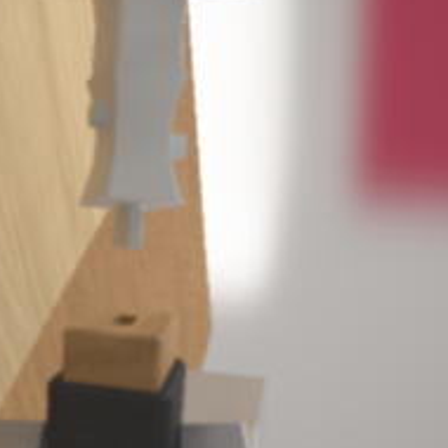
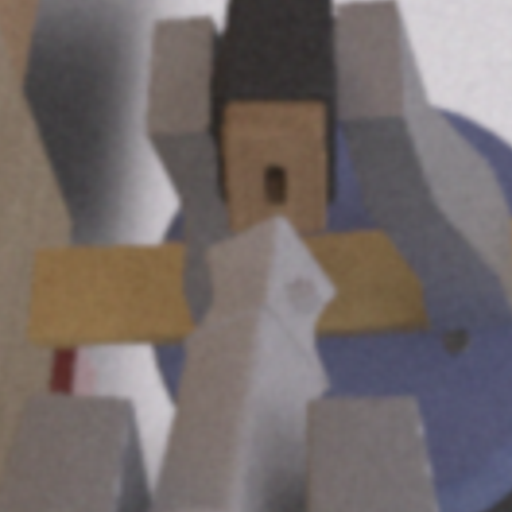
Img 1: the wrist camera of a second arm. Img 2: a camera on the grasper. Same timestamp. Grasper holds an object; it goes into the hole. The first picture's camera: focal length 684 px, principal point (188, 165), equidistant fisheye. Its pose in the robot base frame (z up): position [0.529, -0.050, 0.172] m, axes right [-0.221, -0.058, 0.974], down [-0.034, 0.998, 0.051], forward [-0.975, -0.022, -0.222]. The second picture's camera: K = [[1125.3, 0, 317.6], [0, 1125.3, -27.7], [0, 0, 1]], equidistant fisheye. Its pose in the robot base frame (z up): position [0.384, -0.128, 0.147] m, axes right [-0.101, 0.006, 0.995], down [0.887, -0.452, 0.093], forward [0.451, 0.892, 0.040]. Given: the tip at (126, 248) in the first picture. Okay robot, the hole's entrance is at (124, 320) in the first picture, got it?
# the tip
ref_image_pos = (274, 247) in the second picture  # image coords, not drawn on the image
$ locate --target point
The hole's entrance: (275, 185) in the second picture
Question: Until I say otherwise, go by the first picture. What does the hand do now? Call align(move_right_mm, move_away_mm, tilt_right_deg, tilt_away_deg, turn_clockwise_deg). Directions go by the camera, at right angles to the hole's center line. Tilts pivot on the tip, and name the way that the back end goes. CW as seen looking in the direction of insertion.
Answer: align(0.2, 1.4, 1, -9, 30)
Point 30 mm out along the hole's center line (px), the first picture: (143, 50)
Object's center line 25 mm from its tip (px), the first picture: (138, 29)
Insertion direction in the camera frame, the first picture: [-0.07, 1.00, -0.02]
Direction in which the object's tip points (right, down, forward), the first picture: [-0.03, 0.98, -0.18]
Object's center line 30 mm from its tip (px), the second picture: (242, 450)
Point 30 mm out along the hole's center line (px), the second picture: (267, 402)
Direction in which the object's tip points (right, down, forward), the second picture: [0.05, -0.31, 0.95]
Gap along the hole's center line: 8.2 mm
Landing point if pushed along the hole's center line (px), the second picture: (276, 196)
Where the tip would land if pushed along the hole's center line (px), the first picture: (122, 322)
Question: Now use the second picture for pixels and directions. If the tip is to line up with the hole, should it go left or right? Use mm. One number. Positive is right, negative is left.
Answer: -0.1
